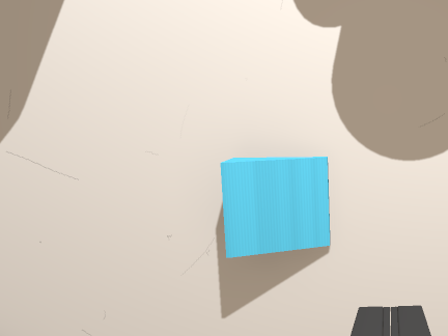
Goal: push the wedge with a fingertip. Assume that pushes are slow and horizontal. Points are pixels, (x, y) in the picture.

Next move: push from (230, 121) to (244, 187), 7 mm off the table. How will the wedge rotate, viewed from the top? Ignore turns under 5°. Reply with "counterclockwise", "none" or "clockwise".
counterclockwise
